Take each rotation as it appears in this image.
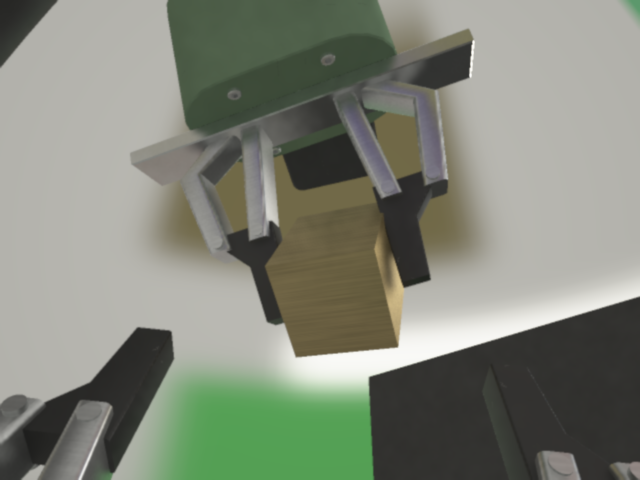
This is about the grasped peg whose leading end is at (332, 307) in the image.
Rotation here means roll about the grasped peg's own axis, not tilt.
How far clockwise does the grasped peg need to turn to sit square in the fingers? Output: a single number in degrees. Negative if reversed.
-5
